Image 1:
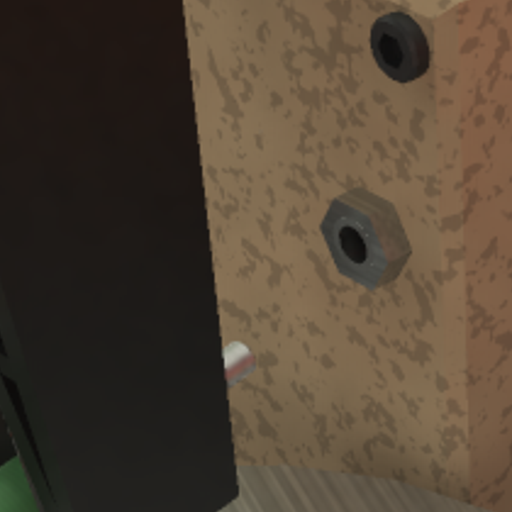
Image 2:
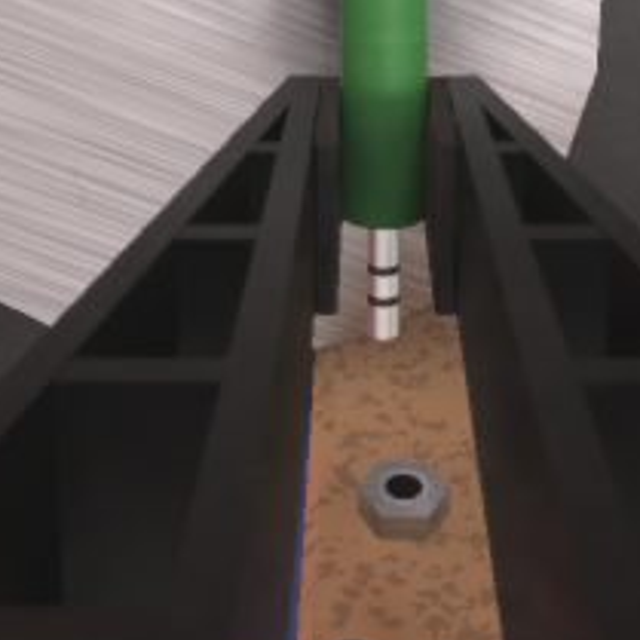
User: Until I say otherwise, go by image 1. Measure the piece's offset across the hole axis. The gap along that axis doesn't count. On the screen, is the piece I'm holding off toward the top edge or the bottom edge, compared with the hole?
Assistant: bottom

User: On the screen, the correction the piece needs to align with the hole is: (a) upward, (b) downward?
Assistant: (a) upward

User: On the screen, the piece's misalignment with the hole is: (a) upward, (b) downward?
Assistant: (b) downward

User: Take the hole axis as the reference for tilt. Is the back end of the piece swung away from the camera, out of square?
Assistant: Yes

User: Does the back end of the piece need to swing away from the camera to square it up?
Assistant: No

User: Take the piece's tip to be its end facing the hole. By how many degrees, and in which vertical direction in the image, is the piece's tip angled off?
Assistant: 7° up

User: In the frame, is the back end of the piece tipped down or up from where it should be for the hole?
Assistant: down
